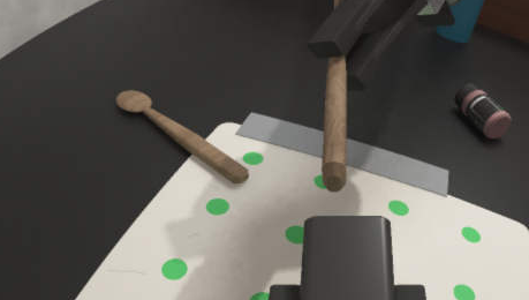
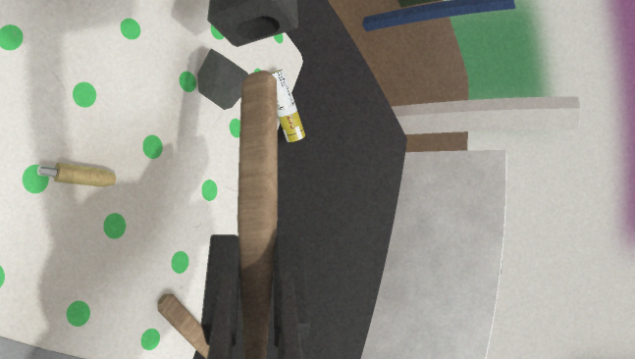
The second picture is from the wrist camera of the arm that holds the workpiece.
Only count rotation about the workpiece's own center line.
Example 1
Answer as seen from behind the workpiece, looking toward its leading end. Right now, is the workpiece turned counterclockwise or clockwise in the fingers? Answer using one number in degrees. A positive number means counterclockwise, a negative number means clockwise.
28

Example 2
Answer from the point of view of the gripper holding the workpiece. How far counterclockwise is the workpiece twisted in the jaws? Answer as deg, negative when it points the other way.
28

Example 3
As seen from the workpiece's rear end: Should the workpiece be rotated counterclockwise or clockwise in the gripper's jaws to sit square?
clockwise
